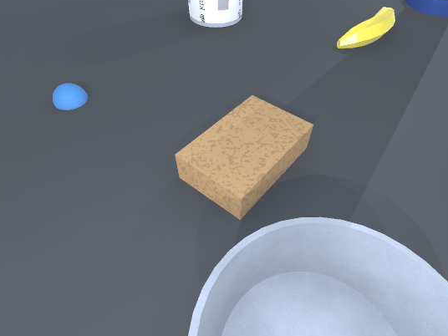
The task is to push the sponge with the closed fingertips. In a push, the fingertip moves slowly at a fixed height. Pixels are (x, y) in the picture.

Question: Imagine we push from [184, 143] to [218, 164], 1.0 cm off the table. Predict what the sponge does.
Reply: It slides, and turns counterclockwise by about 25° (seen from above).
